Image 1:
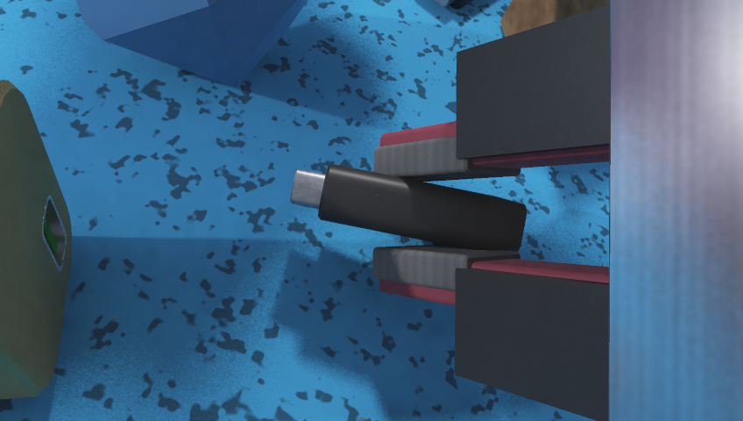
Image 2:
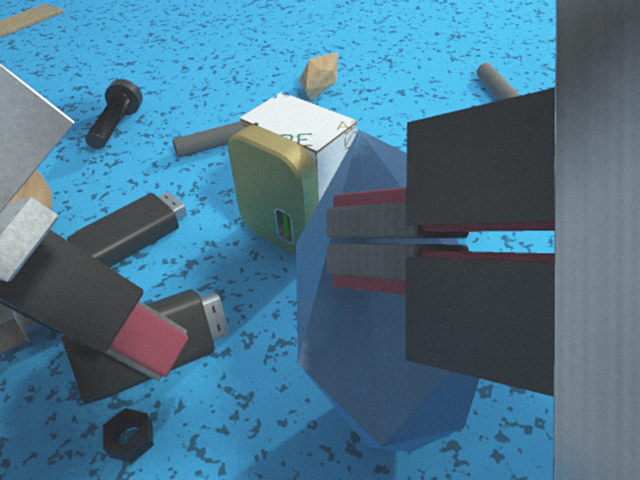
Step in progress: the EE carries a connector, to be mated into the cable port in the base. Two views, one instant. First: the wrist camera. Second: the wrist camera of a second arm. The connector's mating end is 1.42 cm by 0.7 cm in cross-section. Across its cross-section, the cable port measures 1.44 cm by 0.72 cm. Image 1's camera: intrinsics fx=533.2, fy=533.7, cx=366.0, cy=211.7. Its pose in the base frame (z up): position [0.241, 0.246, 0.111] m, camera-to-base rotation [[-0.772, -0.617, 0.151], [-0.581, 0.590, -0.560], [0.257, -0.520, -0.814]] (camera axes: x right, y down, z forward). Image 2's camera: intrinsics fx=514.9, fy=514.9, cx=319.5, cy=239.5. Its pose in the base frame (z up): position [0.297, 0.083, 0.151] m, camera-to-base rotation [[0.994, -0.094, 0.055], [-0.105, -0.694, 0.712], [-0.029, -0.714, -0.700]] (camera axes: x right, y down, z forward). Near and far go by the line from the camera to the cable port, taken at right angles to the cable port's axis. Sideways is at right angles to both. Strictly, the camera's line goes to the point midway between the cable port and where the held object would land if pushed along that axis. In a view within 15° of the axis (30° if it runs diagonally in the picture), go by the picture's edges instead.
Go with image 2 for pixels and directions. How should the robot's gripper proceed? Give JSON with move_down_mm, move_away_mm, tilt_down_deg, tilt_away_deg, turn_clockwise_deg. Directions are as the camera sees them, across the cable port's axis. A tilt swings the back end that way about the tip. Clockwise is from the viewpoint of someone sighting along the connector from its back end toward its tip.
{"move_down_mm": -8.6, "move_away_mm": 6.6, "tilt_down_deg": 20, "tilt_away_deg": -4, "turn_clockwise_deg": 31}
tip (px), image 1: [297, 187]
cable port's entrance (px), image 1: [54, 234]
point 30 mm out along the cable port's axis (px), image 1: [230, 233]
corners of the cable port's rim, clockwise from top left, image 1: [48, 194], [65, 236], [60, 271], [42, 232]
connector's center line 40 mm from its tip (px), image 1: [484, 224]
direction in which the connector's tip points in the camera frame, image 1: [-0.98, -0.19, 0.00]
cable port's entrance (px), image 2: [284, 226]
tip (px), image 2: [221, 313]
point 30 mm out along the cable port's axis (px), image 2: [228, 273]
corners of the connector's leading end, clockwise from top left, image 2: [211, 291], [219, 294], [230, 335], [222, 331]
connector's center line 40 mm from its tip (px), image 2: [92, 363]
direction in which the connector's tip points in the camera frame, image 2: [0.83, -0.29, 0.48]
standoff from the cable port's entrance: 4.38 cm
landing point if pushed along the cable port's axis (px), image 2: [306, 237]
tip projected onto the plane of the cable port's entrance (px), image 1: [62, 183]
